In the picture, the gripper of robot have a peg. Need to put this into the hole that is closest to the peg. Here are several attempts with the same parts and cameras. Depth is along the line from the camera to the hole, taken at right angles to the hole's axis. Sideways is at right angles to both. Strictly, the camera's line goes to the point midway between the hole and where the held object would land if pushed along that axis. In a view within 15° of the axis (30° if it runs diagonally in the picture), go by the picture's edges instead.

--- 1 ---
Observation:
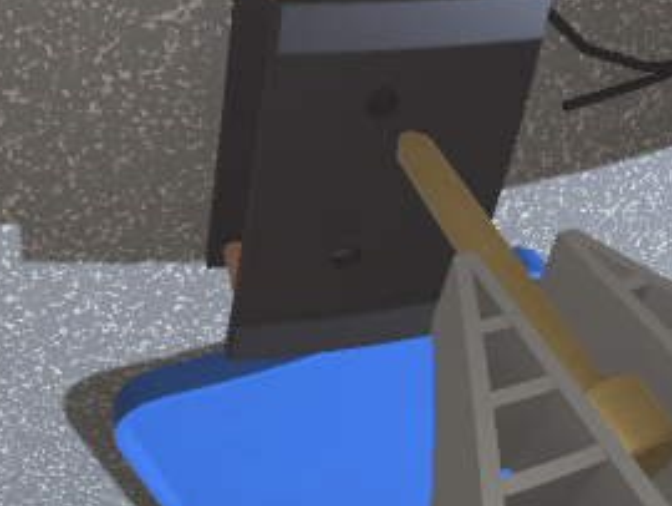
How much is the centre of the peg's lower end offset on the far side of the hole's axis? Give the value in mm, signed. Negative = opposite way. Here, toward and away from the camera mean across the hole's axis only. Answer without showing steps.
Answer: 0
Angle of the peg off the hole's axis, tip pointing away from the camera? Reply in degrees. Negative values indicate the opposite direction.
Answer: 0
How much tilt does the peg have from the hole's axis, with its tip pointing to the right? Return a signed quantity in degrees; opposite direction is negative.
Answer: 0

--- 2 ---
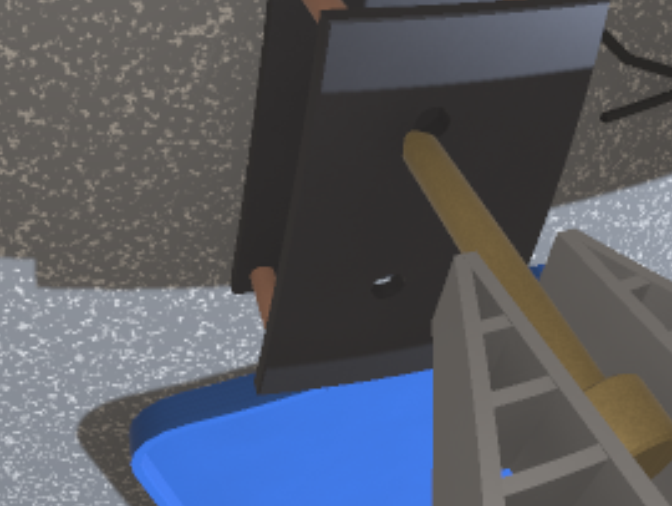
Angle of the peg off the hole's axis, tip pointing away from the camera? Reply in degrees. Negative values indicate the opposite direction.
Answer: 1
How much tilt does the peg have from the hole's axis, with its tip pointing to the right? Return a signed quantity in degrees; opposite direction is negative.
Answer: 1

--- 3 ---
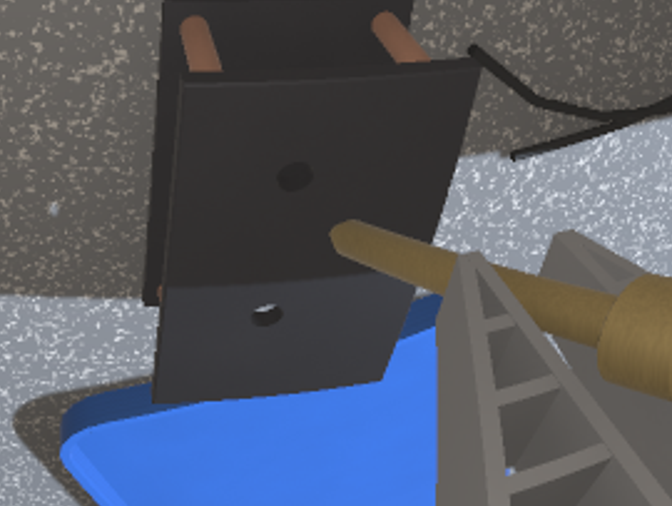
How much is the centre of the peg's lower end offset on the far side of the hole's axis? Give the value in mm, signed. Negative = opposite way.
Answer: 4
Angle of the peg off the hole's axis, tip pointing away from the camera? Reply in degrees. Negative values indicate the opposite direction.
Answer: 19
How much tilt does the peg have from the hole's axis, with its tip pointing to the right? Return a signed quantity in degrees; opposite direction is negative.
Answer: -23

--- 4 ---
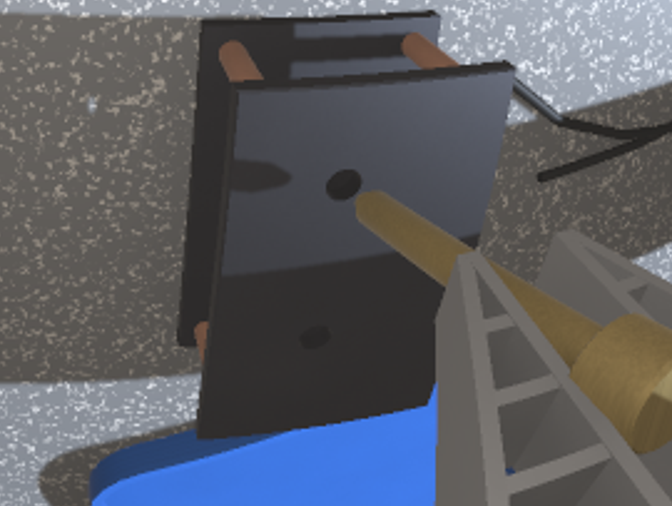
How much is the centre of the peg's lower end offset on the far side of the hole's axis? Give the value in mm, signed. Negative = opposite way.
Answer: -2
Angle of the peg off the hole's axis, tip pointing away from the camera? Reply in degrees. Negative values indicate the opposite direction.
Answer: 7
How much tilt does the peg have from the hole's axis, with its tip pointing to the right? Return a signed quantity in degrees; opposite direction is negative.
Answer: -11

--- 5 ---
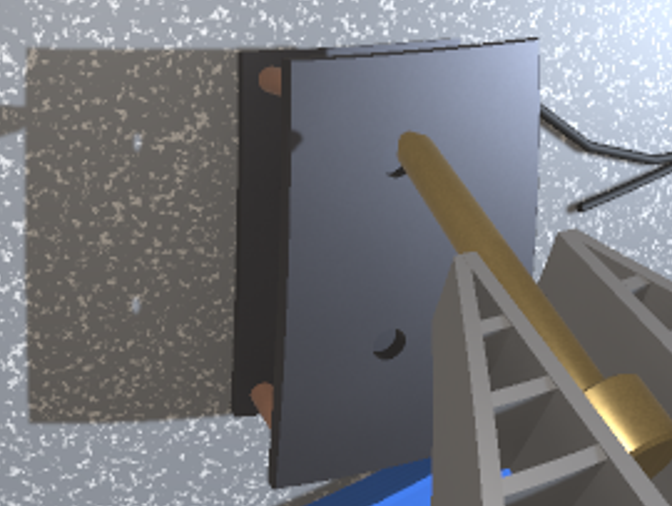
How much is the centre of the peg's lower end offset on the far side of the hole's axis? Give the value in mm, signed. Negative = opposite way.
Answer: -6
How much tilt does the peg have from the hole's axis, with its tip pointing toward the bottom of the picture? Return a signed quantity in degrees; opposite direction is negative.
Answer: -24

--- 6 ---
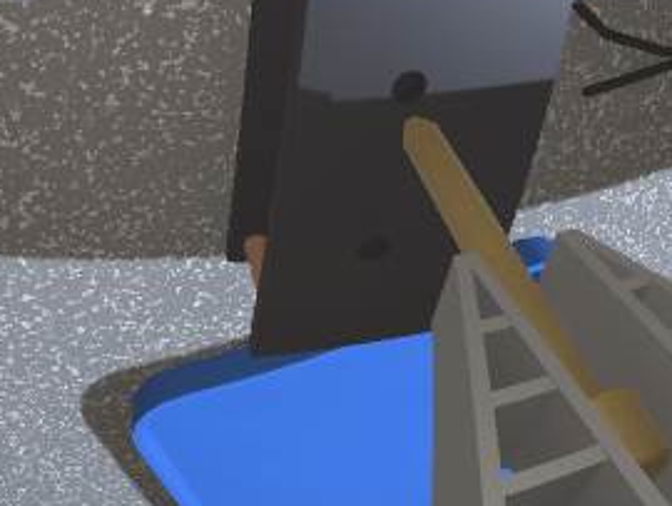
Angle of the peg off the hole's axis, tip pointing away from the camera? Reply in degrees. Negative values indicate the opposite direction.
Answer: -3
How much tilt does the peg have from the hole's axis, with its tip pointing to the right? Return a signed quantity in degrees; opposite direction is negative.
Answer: 3

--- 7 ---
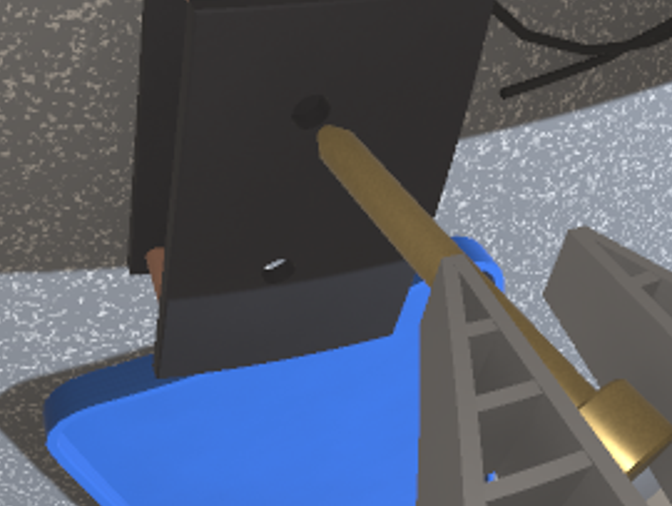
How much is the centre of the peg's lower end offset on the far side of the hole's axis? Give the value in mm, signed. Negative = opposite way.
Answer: 0
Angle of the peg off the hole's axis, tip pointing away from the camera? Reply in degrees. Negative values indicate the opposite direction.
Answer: -7
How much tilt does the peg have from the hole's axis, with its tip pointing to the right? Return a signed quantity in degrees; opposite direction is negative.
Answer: -5

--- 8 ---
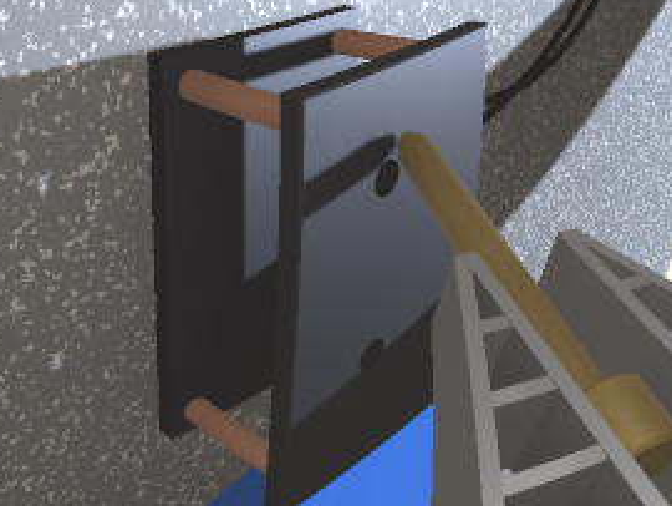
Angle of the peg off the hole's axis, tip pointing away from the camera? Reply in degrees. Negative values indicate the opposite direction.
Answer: 24
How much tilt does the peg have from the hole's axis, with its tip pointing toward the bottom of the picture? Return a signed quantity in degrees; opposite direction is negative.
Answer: -26
